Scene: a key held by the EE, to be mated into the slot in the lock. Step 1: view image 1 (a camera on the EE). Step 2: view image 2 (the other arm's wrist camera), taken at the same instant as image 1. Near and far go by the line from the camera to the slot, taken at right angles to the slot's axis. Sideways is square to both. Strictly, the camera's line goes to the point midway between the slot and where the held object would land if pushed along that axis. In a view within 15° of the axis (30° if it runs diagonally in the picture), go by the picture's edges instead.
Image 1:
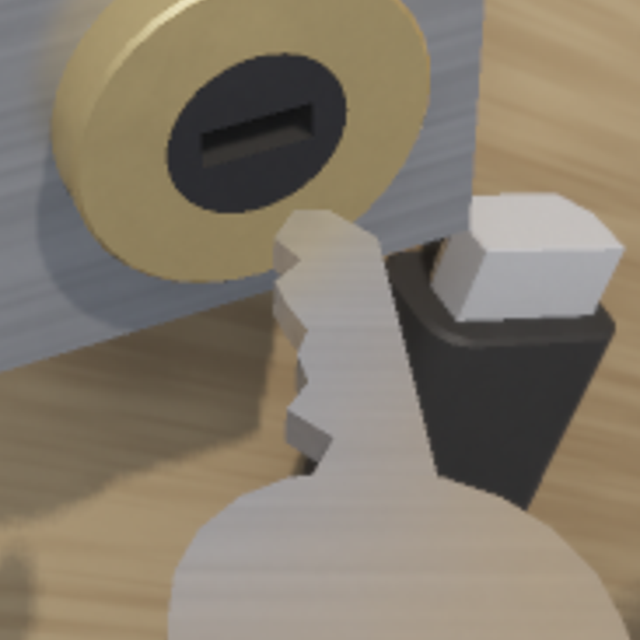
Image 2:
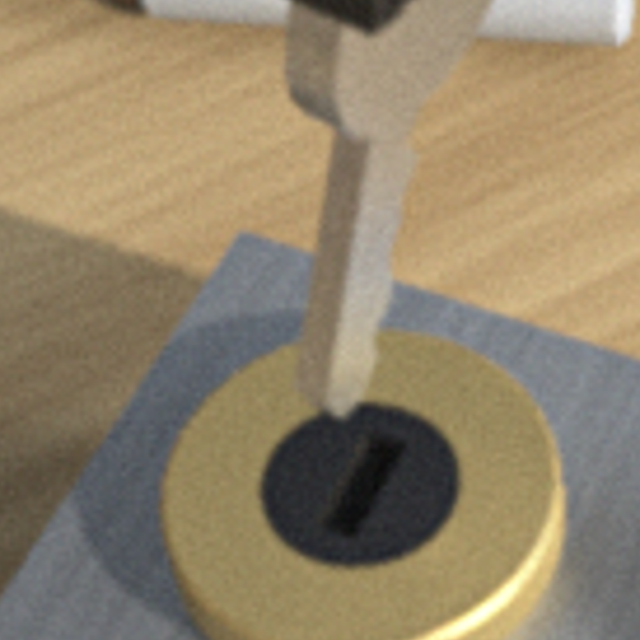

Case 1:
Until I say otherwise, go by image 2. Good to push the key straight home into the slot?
No. Swing the key's tail end 15 degrees left and 12 degrees toward the camera, pivoting on its tip. Turn it 5 degrees counterclockwise, as seen from its tail end. Shift the key 1 mm right and 1 mm toward the camera. Then push it straight in.
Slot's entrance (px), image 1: x=257, y=135
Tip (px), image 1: x=310, y=225
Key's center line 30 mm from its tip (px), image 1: x=379, y=580
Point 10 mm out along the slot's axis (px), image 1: x=318, y=223
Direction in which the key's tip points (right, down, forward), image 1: [0.02, -0.49, 0.87]
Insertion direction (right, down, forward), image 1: [-0.30, -0.52, 0.80]
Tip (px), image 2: x=334, y=402
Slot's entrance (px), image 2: x=361, y=484
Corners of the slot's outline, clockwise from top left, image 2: x=367, y=429, x=408, y=443, x=354, y=539, x=312, y=525
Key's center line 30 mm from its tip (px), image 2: x=399, y=25
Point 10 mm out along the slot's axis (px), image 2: x=347, y=399
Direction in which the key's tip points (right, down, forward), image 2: [-0.23, 0.78, 0.59]
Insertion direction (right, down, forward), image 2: [-0.03, 0.61, 0.79]
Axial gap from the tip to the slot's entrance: 9 mm
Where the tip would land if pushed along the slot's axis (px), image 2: x=347, y=478
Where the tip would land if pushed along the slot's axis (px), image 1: x=256, y=147

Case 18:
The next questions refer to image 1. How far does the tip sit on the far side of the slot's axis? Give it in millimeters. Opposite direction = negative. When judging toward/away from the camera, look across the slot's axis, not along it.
+1

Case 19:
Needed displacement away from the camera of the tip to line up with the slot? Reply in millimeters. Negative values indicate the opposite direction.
-1
